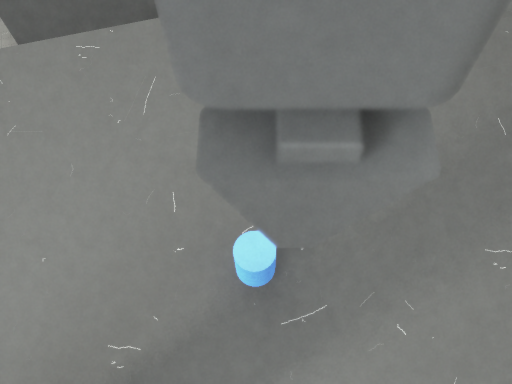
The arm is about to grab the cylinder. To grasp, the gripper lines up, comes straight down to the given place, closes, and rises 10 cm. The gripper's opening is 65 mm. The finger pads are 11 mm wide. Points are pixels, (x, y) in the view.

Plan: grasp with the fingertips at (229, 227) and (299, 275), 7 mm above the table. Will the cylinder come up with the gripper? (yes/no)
yes
